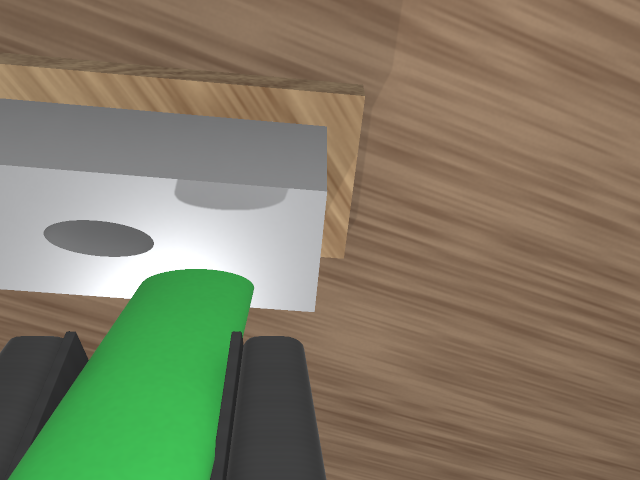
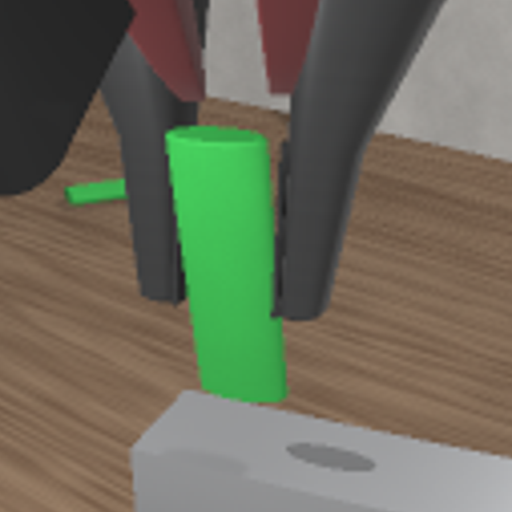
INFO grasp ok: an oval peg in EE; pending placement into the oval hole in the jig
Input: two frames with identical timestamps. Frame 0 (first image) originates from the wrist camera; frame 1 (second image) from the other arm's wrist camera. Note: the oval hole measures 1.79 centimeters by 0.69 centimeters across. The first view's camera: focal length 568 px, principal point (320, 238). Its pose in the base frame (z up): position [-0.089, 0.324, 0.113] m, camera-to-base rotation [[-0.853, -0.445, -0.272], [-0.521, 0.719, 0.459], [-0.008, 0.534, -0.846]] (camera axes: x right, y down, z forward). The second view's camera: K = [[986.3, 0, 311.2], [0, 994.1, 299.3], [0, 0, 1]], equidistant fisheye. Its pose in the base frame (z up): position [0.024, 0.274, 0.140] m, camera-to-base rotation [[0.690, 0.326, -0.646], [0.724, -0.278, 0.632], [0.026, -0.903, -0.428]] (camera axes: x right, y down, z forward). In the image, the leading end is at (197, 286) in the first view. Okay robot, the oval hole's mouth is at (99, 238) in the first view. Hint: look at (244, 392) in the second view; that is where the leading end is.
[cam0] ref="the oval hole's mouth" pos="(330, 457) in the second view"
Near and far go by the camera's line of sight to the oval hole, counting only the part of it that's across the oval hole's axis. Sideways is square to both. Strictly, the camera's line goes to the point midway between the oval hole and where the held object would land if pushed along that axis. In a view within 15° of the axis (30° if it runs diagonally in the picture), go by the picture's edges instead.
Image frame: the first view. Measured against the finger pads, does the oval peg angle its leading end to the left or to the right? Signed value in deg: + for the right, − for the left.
-1

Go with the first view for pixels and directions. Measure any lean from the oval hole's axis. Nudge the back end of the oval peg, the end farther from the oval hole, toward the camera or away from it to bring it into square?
Away from it

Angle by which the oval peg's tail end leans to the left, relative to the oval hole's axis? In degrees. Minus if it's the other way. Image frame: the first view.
5

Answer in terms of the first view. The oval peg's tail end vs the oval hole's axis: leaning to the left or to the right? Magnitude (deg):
Left, 5°

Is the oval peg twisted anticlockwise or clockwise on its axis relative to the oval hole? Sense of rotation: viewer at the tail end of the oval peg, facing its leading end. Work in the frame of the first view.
Anticlockwise

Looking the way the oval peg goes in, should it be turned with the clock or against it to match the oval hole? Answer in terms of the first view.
With it
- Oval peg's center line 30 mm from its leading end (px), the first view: (140, 412)
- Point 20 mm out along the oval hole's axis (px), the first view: (48, 318)
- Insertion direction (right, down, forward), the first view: [0.01, -0.53, 0.85]
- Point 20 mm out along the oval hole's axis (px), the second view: (334, 364)
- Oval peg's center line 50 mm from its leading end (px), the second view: (218, 156)
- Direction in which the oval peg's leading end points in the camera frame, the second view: [0.04, 0.80, 0.60]
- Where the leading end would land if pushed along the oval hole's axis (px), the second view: (244, 435)
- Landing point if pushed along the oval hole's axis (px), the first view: (209, 250)
